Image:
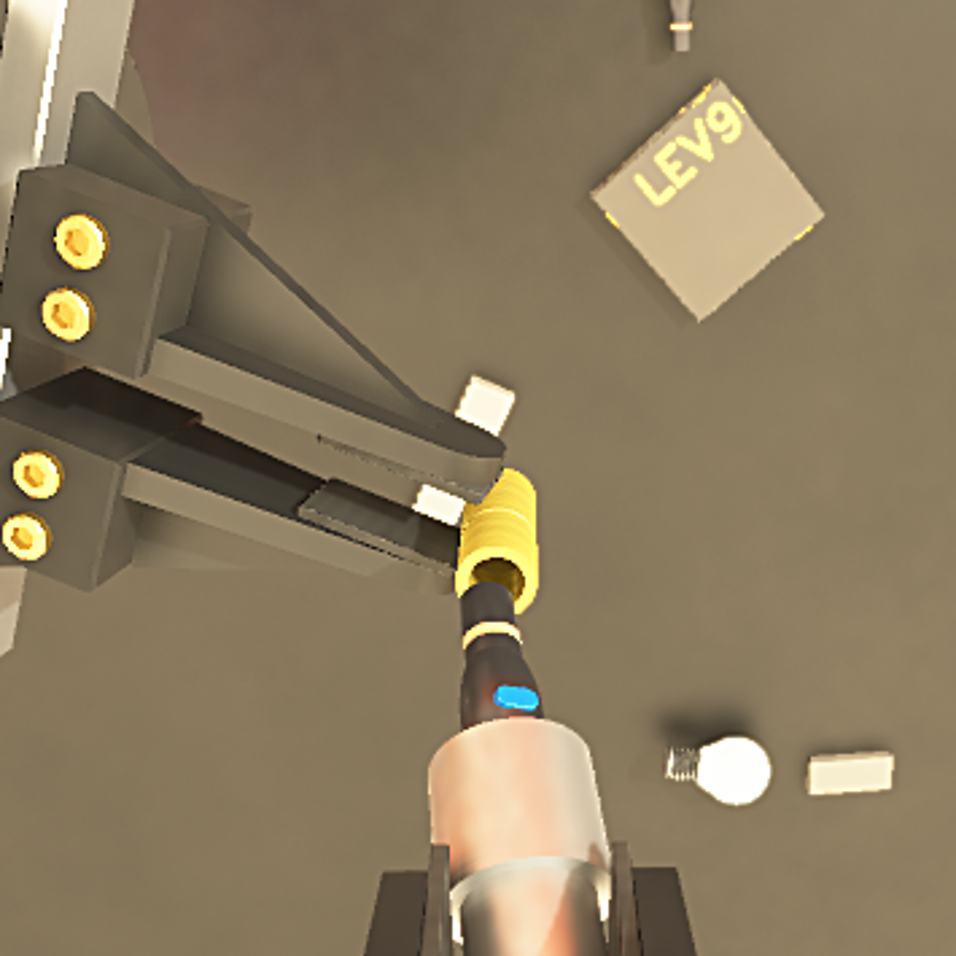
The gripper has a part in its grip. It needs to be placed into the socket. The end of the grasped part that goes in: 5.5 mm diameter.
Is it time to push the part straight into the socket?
No. Swing the part's rear end 8 degrees left and 19 degrees toward the camera, pivoting on its tip. Move the part 1.0 mm right and 1.6 mm away from the camera. Then slide it straight in.
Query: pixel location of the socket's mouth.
(496, 583)
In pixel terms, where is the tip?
(485, 600)
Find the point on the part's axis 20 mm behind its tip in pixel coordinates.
(507, 757)
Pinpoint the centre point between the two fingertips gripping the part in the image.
(530, 897)
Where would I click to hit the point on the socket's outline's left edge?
(467, 581)
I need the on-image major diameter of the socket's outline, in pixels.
57
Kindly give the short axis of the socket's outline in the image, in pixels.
51
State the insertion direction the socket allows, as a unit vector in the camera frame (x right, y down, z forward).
[-0.04, -0.44, 0.90]
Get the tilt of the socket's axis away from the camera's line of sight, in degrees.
26
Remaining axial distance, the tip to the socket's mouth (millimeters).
7.4 mm
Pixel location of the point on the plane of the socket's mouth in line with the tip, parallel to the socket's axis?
(487, 568)
